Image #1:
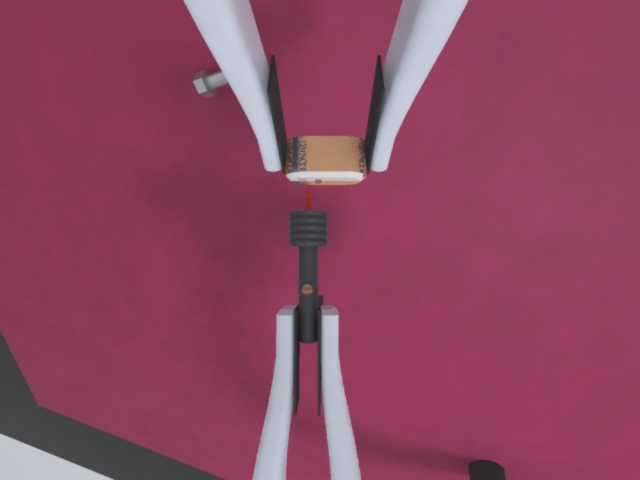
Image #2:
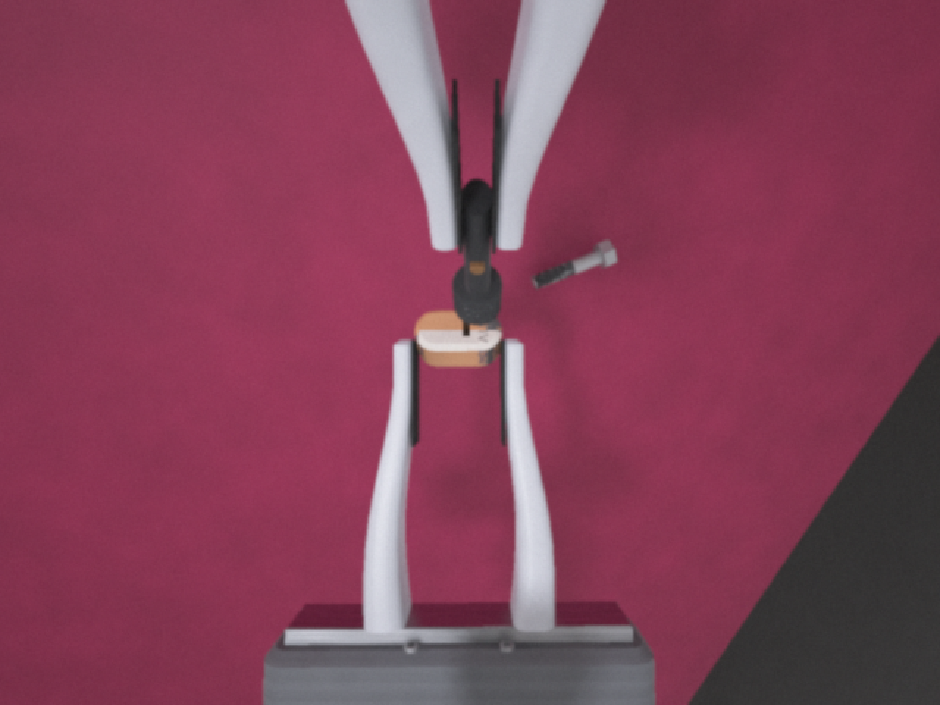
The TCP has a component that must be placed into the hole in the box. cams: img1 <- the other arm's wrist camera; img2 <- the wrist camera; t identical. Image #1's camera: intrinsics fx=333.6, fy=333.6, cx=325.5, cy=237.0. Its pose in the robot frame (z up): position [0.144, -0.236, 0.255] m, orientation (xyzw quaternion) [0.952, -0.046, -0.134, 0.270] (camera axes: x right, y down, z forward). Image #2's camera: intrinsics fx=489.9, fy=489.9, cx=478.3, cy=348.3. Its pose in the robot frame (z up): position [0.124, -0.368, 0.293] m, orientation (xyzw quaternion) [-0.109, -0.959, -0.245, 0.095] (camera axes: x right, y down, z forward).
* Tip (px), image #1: (308, 192)
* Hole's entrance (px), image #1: (318, 181)
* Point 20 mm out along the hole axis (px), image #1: (318, 229)
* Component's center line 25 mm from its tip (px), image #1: (308, 251)
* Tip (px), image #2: (477, 316)
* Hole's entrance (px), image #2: (466, 327)
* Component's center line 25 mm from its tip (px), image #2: (477, 277)
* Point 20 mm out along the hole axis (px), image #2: (465, 298)
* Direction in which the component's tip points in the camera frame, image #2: [0.00, 0.45, 0.89]
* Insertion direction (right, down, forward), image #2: [0.00, 0.45, 0.89]
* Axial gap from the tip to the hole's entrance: 4.1 mm
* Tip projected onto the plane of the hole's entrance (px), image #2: (477, 322)
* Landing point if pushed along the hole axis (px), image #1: (308, 182)

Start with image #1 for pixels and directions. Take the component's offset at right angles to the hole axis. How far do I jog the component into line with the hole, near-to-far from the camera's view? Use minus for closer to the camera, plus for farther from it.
-2.2 mm

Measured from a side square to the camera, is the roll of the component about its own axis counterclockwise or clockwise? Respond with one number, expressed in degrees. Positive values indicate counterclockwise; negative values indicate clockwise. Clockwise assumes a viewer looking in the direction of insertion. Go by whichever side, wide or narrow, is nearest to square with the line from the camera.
3

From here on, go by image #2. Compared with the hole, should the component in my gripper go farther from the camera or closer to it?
It should go closer to the camera.

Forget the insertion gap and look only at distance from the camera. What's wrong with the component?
Too far from the camera.
